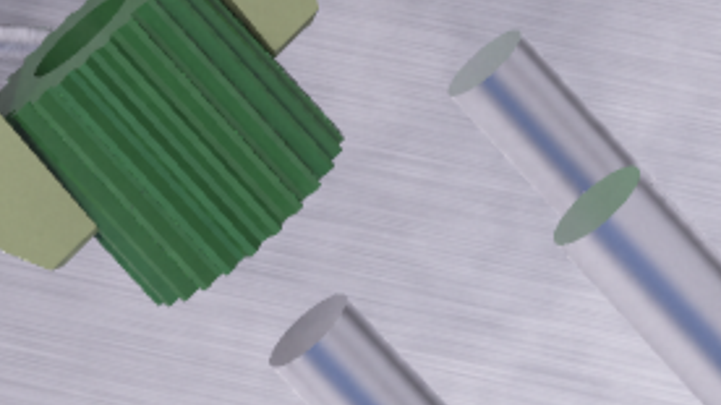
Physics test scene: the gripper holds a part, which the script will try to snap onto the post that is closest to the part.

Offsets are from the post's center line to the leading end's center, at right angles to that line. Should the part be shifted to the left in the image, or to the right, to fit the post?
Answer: It should be shifted to the left.

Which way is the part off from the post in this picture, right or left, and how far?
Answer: Right, 3.1 mm

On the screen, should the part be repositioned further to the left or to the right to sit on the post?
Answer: It should be repositioned further to the left.
